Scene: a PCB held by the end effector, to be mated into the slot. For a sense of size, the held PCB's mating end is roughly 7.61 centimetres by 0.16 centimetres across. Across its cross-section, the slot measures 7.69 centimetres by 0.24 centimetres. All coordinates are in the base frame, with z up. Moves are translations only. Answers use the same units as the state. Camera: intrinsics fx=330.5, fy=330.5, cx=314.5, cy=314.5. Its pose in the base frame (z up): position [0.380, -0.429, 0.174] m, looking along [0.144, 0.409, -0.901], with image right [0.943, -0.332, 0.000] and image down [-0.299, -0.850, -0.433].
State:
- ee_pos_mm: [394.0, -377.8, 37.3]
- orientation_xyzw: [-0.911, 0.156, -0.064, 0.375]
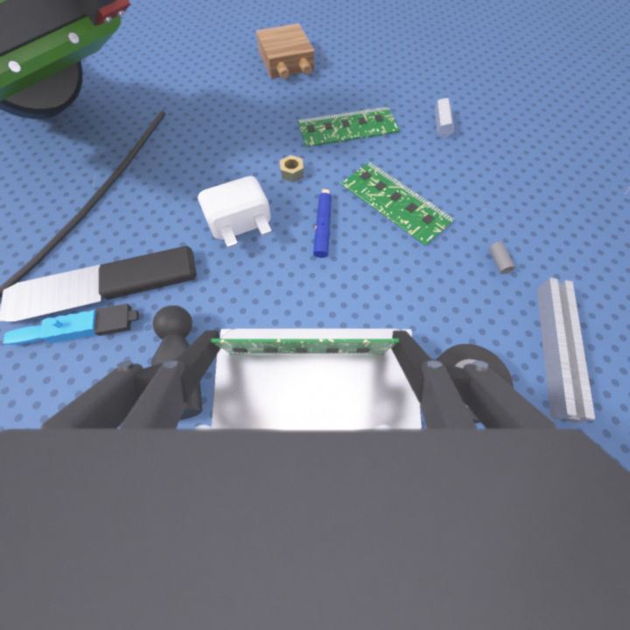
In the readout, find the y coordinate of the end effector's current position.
-377.8 mm

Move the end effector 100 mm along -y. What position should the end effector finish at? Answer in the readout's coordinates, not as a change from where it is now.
[394.0, -477.8, 37.3]

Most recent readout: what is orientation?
[-0.911, 0.156, -0.064, 0.375]
